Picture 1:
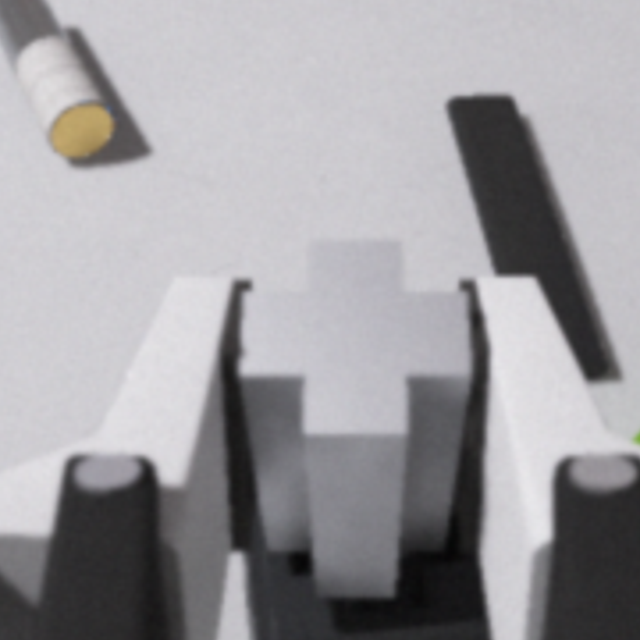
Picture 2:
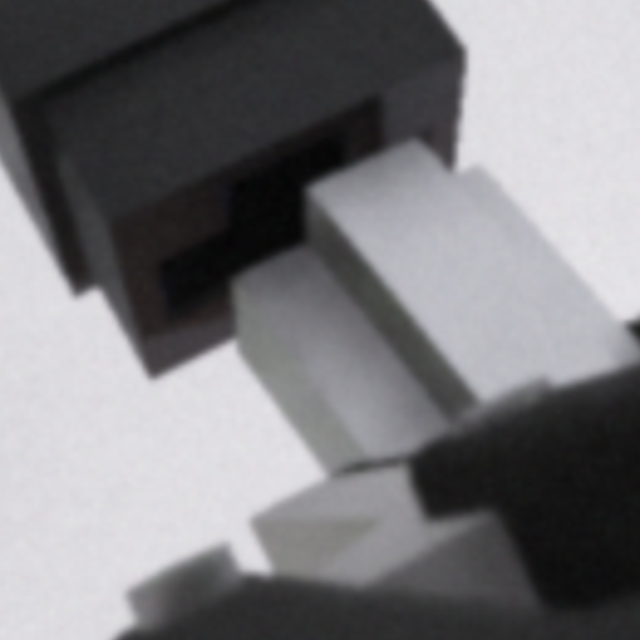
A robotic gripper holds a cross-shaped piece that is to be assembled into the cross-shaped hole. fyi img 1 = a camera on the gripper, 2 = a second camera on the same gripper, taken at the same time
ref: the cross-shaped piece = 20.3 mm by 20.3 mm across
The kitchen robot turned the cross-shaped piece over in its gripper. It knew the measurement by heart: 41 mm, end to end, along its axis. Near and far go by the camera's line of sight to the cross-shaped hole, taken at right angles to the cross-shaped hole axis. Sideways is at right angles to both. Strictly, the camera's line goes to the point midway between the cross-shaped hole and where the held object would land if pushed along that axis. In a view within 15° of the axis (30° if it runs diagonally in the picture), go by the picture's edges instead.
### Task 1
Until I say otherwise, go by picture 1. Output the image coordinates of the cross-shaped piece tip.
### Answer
(355, 516)
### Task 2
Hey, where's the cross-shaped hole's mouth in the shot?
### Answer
(376, 533)
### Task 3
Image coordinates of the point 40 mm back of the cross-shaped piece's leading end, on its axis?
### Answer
(355, 338)
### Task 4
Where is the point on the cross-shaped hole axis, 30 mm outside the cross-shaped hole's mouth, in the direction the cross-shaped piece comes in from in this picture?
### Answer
(395, 374)
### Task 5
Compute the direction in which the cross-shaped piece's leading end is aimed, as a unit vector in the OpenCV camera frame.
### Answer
[0.00, 0.59, 0.81]
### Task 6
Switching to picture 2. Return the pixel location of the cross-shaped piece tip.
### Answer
(358, 257)
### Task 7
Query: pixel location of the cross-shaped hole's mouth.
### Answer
(297, 229)
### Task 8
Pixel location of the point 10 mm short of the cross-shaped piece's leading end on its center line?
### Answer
(437, 355)
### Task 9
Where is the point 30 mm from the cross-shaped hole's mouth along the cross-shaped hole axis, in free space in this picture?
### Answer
(510, 586)
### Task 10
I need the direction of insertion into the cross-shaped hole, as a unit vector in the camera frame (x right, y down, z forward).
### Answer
[-0.43, -0.84, 0.32]
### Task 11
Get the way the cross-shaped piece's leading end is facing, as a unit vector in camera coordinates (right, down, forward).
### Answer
[-0.47, -0.75, 0.47]
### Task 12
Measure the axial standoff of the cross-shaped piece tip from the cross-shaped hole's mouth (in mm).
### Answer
4.0 mm
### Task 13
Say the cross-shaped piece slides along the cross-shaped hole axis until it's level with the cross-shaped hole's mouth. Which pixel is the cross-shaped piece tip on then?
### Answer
(330, 213)
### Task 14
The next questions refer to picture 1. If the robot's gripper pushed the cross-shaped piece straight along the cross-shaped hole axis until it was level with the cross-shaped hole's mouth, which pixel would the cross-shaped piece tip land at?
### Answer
(353, 534)
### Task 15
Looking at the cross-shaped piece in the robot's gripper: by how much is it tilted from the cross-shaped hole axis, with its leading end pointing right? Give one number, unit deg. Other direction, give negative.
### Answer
2.0
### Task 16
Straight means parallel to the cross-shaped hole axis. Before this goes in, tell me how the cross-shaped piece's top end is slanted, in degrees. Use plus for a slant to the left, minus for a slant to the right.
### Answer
+2.0°
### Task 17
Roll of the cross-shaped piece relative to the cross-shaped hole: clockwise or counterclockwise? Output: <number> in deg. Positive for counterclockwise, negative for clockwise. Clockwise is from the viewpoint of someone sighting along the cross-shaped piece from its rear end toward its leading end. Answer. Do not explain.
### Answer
-7.9
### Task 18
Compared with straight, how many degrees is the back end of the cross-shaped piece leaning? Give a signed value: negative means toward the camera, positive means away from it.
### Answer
-10.1°
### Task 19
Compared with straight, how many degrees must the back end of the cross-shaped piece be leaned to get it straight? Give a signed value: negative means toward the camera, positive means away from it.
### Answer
+10.1°
